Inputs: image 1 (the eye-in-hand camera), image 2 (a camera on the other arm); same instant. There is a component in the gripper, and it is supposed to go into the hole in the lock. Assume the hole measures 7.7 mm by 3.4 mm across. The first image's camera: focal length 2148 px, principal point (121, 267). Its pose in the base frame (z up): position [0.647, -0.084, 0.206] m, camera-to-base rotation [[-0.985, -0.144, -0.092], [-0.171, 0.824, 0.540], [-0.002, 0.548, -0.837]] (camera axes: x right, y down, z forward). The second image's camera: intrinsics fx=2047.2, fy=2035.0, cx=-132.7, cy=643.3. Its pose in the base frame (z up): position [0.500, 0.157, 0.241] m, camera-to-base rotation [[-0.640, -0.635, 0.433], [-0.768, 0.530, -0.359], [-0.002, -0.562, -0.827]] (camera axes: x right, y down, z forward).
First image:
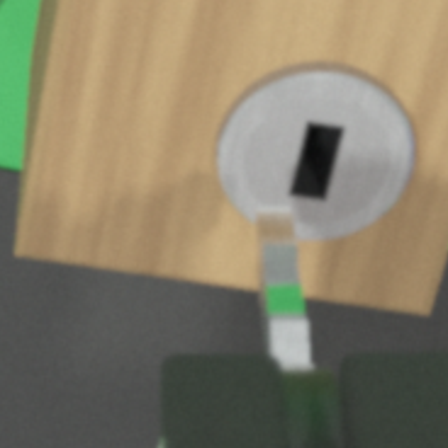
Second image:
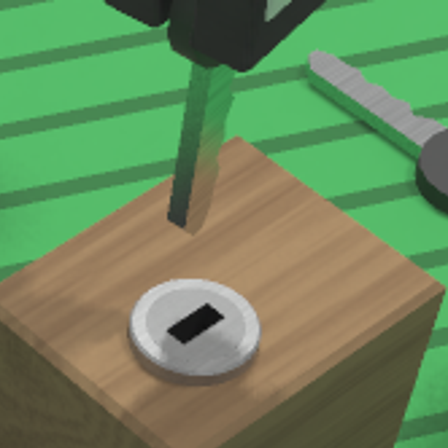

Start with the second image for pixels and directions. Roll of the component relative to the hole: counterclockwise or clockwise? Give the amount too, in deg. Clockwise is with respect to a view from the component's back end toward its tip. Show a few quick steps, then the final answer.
Across its tip, its midline runs from (179, 222) to (197, 231)
Matched to the hole, that would run from (181, 221) to (196, 232)
So it's rolled about 10° counterclockwise
Answer: counterclockwise, 10°
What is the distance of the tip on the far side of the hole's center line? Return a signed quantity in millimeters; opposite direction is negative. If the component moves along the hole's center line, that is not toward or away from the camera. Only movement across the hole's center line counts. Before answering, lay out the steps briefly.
The second image: tip at (188, 226), hole at (195, 324)
The first image: tip at (272, 217), hole at (316, 161)
Let g be the gap along the axis, d the offset away from the second image's camera, and s the offset to the right in the second image
s ≈ -3.1 mm
In the second image it looks 11.9 mm out along the axis: 0.69 g + 0.72 d + 0.01 s = 11.9
In the first image it looks 4.1 mm out along the axis: 0.51 g - 0.82 d - 0.26 s = 4.1
Solving: g = 13.0 mm, d = 4.1 mm
Answer: 4.1
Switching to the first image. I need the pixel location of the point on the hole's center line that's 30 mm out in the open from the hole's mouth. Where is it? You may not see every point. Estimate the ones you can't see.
(345, 360)
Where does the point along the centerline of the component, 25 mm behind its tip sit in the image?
(292, 399)
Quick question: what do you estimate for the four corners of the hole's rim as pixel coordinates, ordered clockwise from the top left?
(307, 120), (345, 126), (325, 200), (288, 195)
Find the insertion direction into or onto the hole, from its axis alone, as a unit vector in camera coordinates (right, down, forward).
[0.00, -0.55, 0.84]
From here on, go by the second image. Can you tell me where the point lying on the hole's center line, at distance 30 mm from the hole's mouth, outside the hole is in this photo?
(228, 149)
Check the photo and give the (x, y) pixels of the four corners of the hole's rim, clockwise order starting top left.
(165, 330), (207, 303), (225, 317), (183, 345)
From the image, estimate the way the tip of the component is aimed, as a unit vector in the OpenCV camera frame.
[0.00, 0.56, 0.83]
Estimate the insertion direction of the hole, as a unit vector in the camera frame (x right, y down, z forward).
[0.00, 0.56, 0.83]
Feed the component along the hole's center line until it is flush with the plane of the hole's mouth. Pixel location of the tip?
(176, 298)
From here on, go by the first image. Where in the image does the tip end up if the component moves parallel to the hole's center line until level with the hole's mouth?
(264, 139)
